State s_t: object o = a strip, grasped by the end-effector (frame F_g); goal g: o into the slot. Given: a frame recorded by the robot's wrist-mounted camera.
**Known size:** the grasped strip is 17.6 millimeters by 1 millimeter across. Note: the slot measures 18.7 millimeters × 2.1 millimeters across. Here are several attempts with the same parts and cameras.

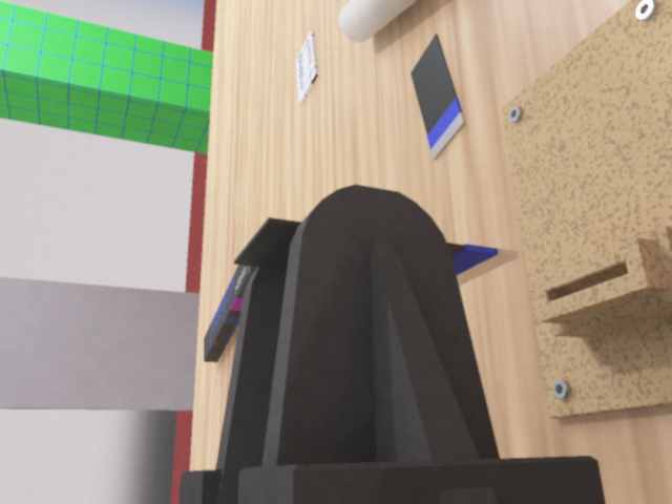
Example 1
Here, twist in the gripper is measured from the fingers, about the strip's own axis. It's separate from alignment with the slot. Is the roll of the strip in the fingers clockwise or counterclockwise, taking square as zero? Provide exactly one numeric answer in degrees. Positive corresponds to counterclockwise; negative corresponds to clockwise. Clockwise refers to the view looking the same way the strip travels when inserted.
0

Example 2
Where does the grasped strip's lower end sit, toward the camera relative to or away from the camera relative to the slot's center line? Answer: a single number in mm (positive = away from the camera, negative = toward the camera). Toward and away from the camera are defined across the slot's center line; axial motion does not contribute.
0.0

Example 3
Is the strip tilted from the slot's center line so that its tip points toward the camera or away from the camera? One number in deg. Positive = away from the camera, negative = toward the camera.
0

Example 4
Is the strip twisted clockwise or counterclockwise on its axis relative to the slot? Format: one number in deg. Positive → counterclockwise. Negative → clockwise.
0

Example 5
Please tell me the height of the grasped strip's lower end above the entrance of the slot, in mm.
22.4 mm

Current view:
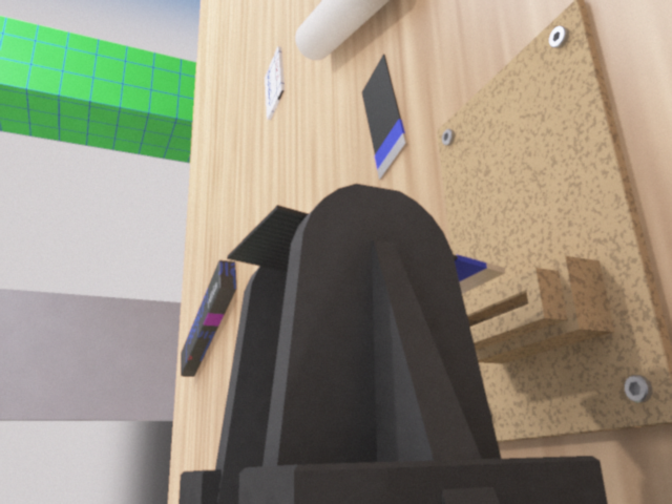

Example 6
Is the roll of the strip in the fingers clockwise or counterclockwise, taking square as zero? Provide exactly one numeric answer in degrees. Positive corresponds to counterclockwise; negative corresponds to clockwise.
5

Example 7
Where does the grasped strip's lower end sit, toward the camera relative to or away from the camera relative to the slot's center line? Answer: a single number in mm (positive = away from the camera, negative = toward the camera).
-3.3

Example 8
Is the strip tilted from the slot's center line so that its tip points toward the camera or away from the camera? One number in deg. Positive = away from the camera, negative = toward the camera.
5

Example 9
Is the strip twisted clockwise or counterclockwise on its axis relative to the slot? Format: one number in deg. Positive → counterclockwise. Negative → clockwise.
3

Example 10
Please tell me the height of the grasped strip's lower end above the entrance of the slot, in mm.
8.0 mm

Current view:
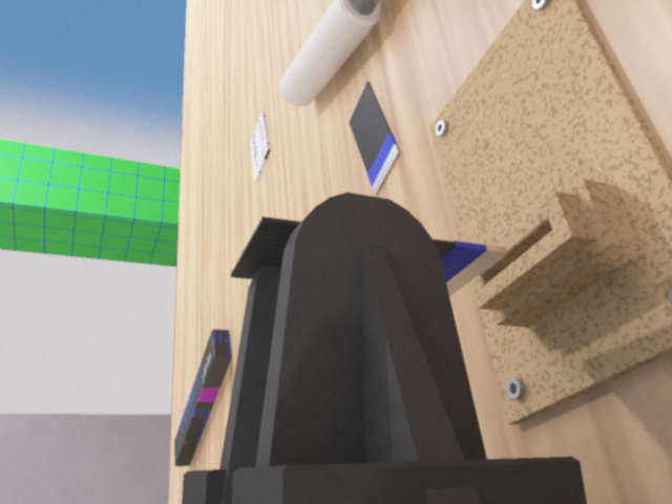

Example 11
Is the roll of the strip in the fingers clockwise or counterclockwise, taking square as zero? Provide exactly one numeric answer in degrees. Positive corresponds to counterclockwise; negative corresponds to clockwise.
9

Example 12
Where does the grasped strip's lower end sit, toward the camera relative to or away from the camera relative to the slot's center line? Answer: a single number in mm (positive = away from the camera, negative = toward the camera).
1.9

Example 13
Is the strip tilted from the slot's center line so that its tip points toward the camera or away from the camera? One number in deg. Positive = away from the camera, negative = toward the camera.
0

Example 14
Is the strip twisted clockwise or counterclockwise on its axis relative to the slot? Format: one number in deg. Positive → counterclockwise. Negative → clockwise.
-3

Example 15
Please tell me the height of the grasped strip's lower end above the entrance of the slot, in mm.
5.9 mm

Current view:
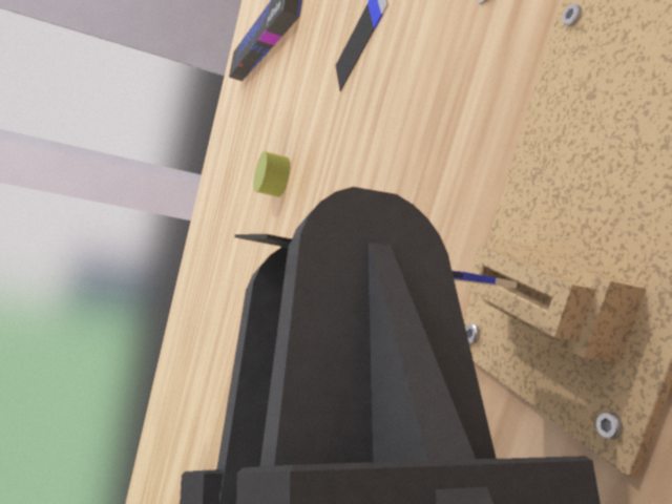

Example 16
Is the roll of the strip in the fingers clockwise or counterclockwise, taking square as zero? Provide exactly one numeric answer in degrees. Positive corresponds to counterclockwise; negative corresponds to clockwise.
-21

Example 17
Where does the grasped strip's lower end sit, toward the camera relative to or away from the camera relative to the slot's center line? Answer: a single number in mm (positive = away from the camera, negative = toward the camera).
-0.1

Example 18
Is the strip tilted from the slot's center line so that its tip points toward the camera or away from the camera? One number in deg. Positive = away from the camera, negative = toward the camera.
0

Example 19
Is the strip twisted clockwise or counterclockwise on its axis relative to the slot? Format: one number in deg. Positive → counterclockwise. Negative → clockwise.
13

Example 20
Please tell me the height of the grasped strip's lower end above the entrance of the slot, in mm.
6.7 mm

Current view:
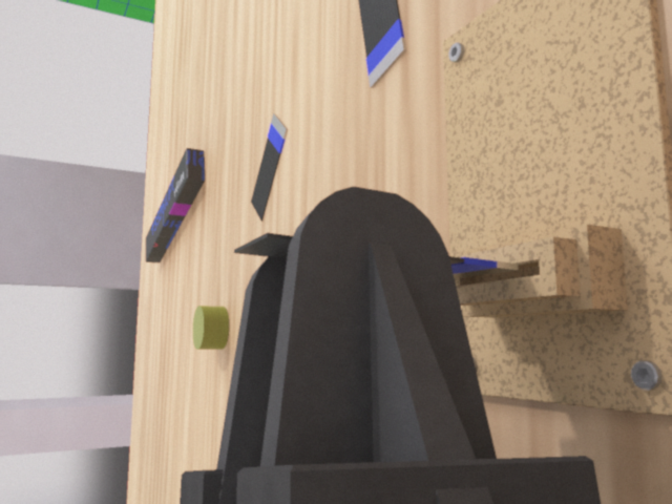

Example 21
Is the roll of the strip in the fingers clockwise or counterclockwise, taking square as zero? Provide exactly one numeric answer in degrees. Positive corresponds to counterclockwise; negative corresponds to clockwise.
-13

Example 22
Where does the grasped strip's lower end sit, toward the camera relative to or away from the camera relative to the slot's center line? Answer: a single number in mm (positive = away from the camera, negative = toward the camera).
2.2

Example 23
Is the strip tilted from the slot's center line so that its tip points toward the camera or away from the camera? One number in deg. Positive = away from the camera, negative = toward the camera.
-4

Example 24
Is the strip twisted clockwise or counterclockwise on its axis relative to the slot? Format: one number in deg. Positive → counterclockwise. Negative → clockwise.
-1

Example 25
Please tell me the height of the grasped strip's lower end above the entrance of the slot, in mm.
0.8 mm

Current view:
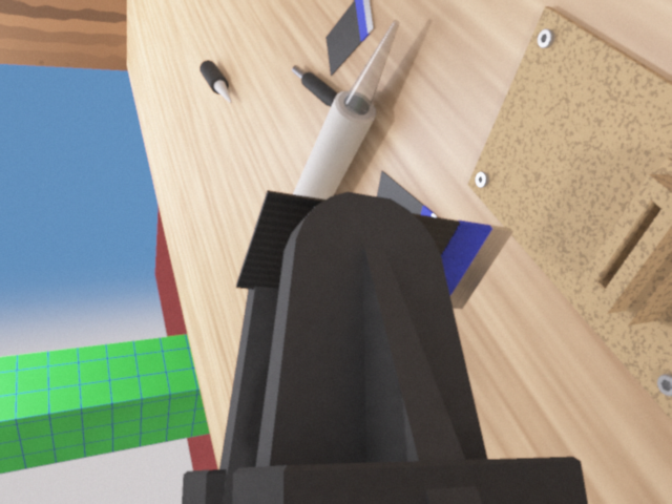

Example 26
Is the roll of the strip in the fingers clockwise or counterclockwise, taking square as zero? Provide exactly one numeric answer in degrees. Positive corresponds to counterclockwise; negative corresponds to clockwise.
30

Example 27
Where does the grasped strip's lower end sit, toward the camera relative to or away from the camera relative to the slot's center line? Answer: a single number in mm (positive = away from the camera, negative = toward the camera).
5.6

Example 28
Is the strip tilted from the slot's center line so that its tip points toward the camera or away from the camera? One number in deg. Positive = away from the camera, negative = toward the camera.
0

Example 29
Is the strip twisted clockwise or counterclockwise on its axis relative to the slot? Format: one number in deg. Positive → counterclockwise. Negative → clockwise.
0

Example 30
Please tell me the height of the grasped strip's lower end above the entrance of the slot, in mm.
27.0 mm

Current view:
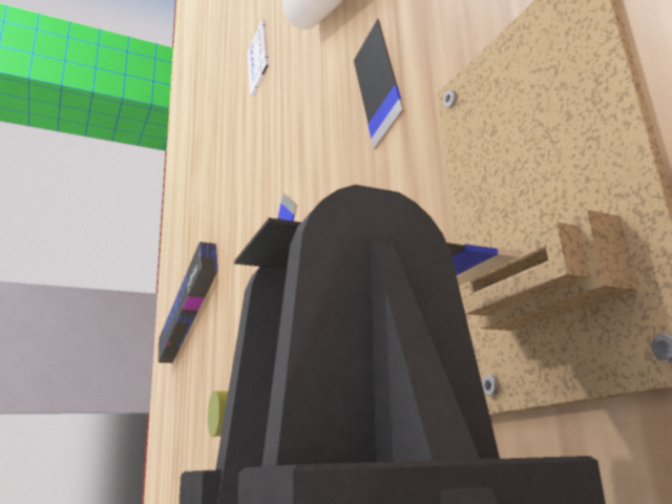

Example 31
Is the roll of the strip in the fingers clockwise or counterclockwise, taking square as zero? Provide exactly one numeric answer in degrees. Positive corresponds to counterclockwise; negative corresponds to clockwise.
0

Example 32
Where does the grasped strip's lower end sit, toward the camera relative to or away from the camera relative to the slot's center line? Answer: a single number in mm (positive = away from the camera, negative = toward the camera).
-0.2

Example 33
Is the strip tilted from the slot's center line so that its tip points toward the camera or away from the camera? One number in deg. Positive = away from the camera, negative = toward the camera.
-2

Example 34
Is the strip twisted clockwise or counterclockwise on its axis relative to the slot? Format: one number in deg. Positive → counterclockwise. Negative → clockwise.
0

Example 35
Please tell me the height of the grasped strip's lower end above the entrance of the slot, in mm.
4.9 mm

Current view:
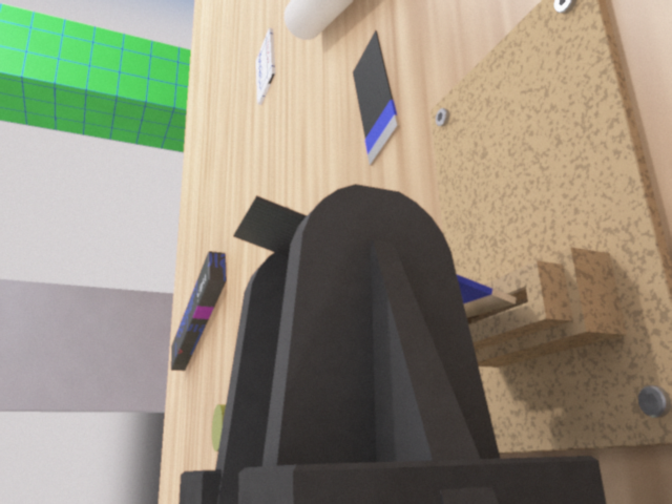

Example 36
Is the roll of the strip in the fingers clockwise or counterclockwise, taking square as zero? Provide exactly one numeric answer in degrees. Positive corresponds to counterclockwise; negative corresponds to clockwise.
-6

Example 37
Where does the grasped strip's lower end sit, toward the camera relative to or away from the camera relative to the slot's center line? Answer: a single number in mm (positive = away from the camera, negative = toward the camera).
-0.3

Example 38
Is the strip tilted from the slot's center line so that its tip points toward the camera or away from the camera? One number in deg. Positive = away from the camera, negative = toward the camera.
-8

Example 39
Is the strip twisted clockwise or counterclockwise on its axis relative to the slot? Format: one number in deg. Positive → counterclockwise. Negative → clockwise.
-6

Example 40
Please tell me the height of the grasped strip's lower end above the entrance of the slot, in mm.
1.0 mm
